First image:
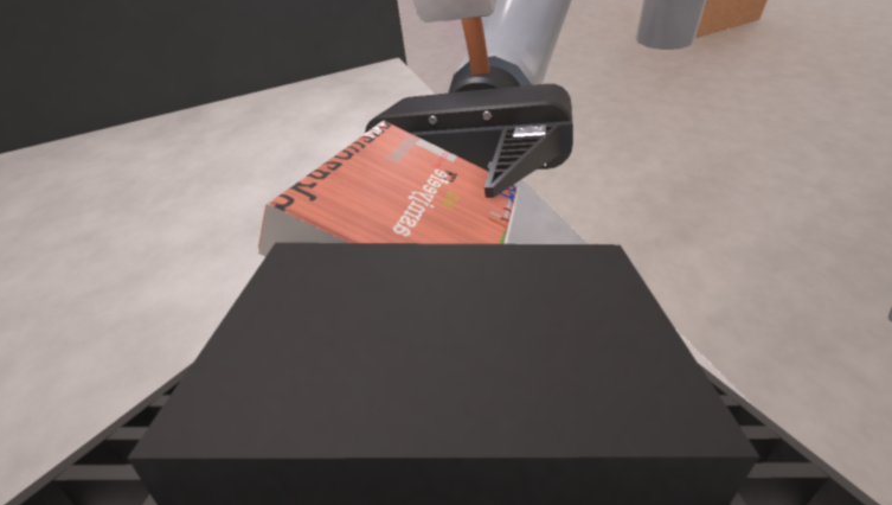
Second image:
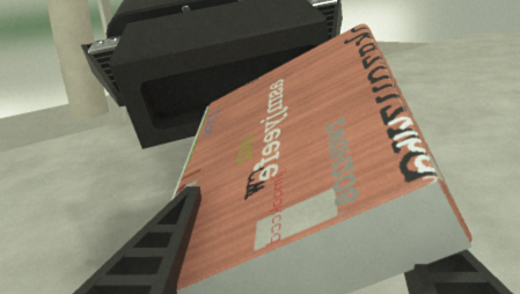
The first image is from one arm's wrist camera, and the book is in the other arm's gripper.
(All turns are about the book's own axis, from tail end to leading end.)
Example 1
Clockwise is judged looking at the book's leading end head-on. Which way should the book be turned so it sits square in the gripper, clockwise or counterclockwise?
Counterclockwise
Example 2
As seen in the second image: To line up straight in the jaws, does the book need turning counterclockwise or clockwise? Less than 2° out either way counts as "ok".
Clockwise
